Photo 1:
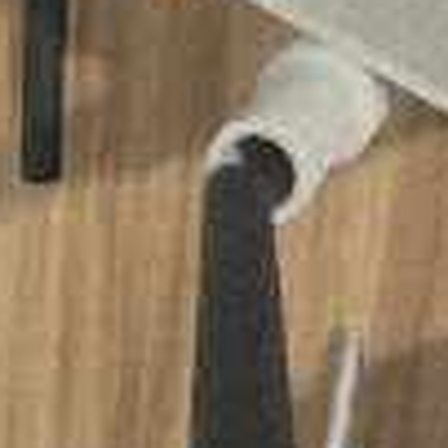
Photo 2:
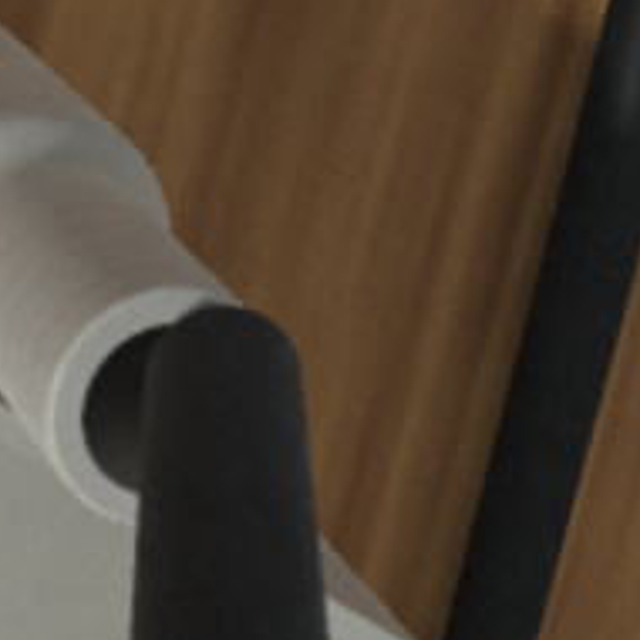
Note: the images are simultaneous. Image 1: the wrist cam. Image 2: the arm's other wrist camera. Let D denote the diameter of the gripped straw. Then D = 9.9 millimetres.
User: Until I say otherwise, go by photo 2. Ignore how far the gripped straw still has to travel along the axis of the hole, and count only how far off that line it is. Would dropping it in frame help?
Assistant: Yes
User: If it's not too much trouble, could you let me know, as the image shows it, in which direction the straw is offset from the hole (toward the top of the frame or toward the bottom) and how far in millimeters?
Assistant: Toward the top of the frame, 2 mm
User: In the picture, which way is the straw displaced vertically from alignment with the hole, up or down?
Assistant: Up
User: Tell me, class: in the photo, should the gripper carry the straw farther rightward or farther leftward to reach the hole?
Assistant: It should carry it farther leftward.
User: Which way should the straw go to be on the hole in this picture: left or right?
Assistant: left
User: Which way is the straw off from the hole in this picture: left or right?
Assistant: right
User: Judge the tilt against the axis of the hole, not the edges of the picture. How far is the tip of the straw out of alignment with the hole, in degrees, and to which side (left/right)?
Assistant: 17 degrees, right
